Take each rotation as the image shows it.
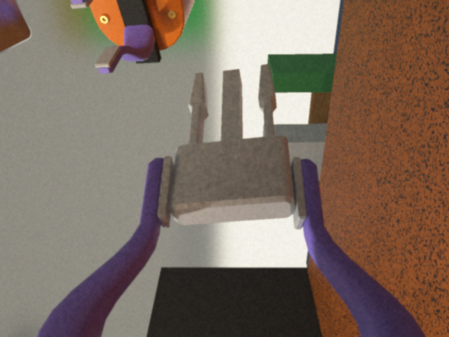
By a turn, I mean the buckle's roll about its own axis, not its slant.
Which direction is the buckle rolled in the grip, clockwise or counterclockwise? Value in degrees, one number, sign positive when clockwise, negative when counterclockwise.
-10

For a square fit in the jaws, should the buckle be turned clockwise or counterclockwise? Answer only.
clockwise
